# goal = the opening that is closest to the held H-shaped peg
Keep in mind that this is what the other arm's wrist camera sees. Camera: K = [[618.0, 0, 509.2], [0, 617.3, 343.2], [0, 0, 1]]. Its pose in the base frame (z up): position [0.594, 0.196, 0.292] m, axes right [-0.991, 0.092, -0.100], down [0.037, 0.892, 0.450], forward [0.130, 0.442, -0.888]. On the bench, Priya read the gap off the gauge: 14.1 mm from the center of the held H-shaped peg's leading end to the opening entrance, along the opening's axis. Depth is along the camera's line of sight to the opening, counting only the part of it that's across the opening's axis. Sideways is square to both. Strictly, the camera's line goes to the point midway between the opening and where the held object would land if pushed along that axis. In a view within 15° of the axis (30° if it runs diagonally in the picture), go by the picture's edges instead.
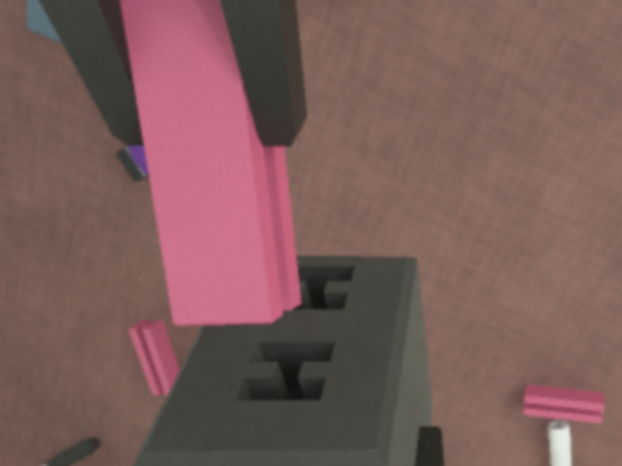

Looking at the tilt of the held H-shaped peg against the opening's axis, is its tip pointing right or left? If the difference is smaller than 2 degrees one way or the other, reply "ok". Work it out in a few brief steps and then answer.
Tip at [242, 314]
30 mm back along its center line: [209, 70]
If it were straight, that would be at [156, 87]
The difference has a component of 57.6 px right
At about 9.83 px/mm, that's 57.6 / 9.83 = 5.9 mm
Its tail end leans asin(5.9 / 30) = 11° that way, so its tip points left
=> Left
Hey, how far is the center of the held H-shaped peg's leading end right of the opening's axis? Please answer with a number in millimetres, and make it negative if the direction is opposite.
-3.3
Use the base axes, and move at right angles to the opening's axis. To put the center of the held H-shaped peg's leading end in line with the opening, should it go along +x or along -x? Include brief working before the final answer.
Move right ≈ 3.3 mm, along [-0.84, -0.05, -0.54]
Move farther from the camera ≈ 2.0 mm, along [0.52, -0.32, -0.79]
x: 3.3 × -0.84 + 2.0 × 0.52 = -1.7 mm
=> -x
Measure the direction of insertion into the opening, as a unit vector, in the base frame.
[0.14, 0.95, -0.29]
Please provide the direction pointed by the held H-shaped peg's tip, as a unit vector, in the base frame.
[0.05, 0.98, 0.20]
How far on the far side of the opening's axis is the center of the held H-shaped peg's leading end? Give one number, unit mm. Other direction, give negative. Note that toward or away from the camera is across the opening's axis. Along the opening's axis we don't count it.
-2.0
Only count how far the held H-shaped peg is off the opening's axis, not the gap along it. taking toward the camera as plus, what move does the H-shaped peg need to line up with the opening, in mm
-2.0 mm
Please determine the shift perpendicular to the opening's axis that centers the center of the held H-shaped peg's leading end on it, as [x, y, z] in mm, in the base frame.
[-1.7, -0.8, -3.3]
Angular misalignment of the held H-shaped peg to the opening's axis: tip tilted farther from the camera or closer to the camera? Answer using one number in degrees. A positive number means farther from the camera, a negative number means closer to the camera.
-27
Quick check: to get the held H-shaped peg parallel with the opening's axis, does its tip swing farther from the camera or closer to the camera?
Farther
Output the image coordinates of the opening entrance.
[287, 369]
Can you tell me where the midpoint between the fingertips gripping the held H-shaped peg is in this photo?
[217, 137]
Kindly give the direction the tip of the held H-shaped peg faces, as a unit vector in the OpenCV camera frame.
[0.02, 0.97, 0.26]
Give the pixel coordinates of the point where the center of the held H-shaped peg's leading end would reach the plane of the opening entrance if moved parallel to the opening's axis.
[269, 385]
